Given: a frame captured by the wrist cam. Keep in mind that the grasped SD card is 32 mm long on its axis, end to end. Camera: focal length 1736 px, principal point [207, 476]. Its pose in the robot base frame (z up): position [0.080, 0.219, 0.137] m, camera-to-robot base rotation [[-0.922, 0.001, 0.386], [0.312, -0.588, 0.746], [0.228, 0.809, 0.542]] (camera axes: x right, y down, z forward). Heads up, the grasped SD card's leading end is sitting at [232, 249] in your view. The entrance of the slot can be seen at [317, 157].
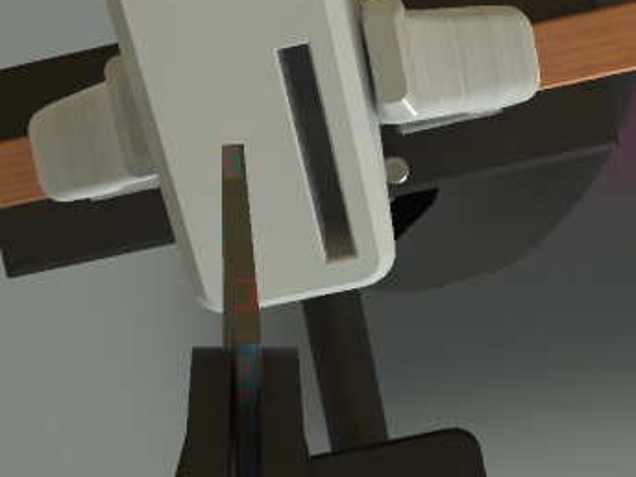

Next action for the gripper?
Swing the grasped SD card's tail end 3 deg left and 4 deg toward the camera, pivoting on its leading end. Turn it 13 deg counterclockwise, as seen from its tail end. Shift the grasped SD card 8.9 mm right and 2.2 mm toward the camera. Then slide it straight in.
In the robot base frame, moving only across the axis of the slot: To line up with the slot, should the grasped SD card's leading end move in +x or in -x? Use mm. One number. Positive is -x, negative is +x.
8.8
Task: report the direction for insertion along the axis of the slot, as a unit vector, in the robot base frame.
[0.29, 0.96, -0.04]
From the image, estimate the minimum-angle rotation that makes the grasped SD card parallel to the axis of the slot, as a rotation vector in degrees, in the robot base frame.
[5, -1, 2]
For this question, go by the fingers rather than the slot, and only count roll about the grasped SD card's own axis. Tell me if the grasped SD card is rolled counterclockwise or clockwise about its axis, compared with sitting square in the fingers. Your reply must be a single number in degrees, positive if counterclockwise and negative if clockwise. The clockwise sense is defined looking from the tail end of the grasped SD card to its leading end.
0
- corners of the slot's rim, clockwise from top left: [276, 51], [307, 43], [355, 255], [326, 261]
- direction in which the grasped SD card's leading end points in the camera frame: [-0.03, -0.65, 0.76]
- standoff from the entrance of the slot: 15.8 mm
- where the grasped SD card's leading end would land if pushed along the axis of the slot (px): [234, 178]
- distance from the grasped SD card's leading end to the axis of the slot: 9.2 mm
